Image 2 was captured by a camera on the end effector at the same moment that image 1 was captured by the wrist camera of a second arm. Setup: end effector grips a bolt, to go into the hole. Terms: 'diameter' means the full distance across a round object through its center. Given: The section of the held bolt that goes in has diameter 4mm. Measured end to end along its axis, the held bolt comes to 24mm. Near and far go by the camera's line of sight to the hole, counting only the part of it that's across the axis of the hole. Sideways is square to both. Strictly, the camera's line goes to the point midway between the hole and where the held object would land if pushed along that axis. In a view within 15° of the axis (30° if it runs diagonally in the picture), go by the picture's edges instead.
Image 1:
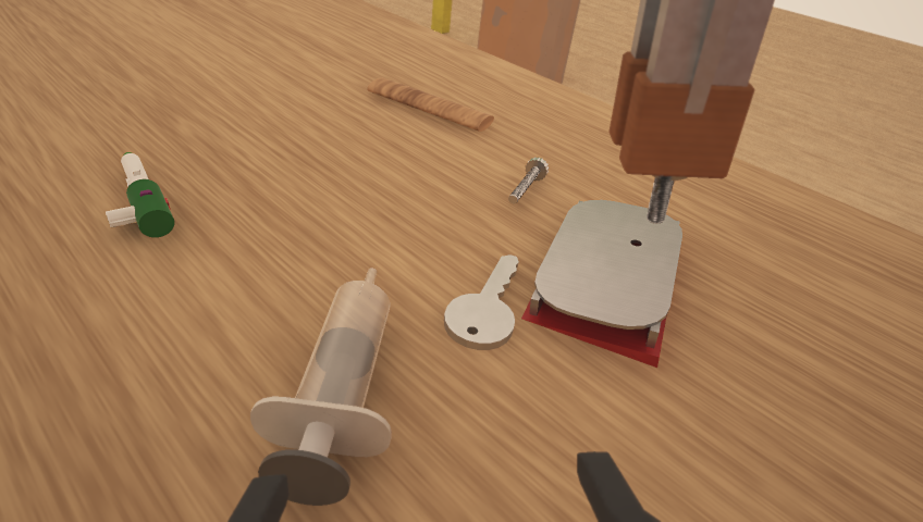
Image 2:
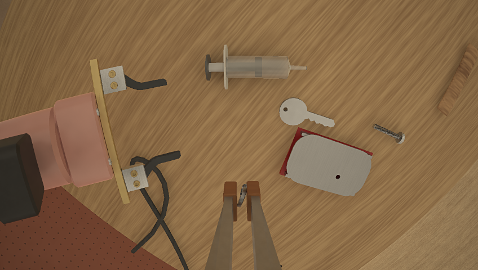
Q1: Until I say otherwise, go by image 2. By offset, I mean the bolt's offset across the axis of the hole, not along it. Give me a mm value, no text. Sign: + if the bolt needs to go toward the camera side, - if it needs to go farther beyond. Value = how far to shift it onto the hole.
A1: -61.2

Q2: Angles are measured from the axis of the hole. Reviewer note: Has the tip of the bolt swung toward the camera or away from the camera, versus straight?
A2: The tip has swung 4.8° away from the camera.

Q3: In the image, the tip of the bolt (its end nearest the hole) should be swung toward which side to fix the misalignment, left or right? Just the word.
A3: left

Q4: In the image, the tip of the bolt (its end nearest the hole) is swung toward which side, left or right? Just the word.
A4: right

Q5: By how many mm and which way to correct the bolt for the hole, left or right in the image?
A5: 71.6 mm right

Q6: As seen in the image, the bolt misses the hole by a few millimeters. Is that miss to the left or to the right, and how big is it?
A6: To the left, 71.6 mm

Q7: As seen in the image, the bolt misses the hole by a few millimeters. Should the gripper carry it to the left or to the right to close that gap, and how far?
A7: To the right, 71.6 mm
